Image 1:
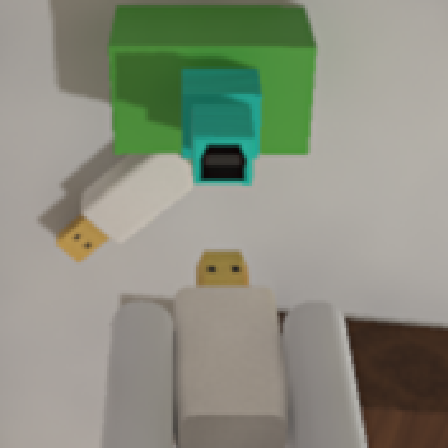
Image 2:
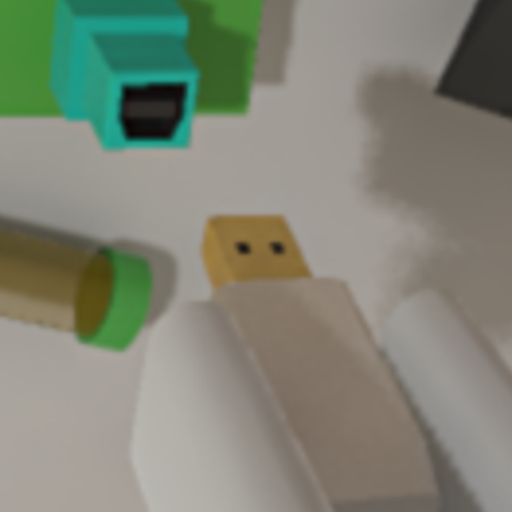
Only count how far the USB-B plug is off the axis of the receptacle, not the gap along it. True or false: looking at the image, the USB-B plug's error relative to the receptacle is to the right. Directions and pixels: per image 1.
False
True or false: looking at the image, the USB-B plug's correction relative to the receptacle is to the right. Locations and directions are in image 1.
True
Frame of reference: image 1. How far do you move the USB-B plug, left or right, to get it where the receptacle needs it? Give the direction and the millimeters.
1 mm right
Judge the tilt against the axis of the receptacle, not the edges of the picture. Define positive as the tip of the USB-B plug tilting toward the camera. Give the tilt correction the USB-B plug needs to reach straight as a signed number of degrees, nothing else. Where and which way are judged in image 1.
7
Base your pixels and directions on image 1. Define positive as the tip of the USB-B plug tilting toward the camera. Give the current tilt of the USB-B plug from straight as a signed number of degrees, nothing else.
-7
